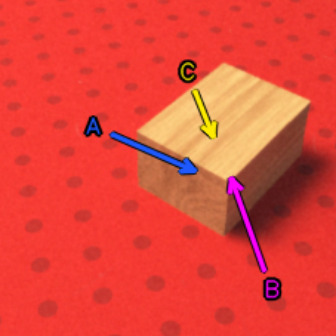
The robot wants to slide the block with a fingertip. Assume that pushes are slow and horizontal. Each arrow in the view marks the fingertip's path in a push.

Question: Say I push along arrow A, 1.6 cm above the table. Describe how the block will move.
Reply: It slides, and turns counterclockwise by about 30° (seen from above).
